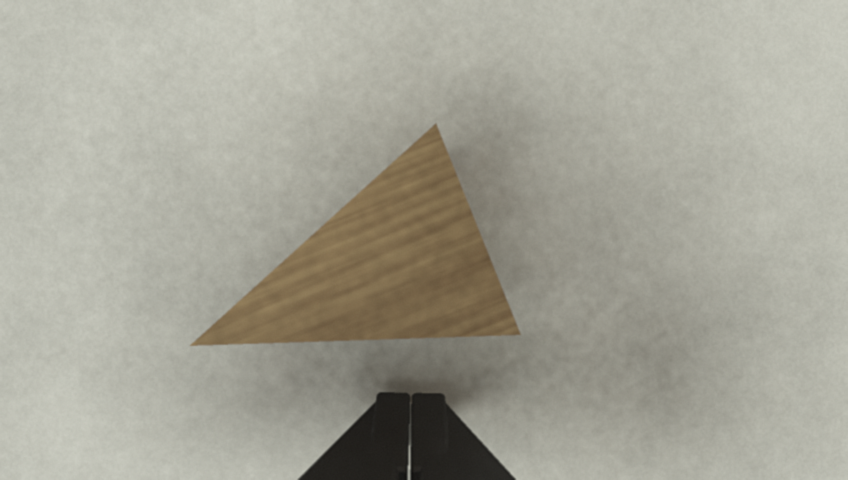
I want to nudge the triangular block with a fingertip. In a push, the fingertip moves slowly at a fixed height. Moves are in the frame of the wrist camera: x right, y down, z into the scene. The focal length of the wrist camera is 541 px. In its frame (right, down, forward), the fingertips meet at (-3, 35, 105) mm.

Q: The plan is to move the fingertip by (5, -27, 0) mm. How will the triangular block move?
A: It slides, and turns counterclockwise by about 20° (seen from above).
